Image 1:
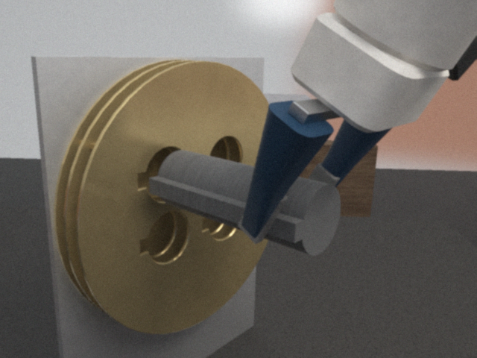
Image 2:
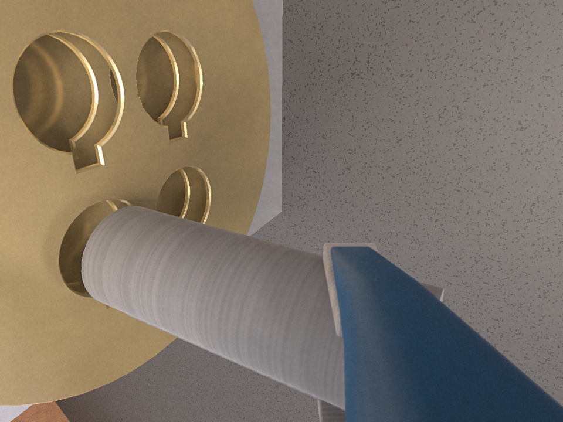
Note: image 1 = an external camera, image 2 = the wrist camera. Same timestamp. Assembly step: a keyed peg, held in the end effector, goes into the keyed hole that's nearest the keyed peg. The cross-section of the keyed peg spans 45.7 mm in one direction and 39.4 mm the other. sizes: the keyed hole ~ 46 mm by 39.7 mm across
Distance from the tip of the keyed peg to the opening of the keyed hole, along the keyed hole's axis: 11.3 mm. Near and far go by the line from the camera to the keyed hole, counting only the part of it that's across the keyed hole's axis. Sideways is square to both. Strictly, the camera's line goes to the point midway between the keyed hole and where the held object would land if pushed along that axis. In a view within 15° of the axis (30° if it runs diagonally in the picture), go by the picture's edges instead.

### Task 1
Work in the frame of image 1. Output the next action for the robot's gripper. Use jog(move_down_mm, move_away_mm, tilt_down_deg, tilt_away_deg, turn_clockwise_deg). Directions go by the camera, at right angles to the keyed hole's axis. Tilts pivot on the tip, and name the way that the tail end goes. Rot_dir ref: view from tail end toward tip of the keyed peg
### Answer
jog(0.0, 0.0, 0, 0, 0)
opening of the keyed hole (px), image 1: [168, 174]
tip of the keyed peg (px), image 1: [179, 178]
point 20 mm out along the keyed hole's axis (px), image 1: [187, 180]
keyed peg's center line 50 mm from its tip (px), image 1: [233, 193]
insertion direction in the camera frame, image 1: [-0.75, -0.20, 0.63]
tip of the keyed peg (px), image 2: [126, 254]
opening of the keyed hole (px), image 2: [106, 247]
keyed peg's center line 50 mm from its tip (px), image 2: [230, 291]
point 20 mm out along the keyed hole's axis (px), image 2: [142, 260]
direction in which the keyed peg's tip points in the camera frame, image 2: [-0.88, -0.20, 0.43]
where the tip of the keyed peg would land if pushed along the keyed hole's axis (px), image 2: [106, 247]
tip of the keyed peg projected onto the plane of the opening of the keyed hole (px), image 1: [168, 174]
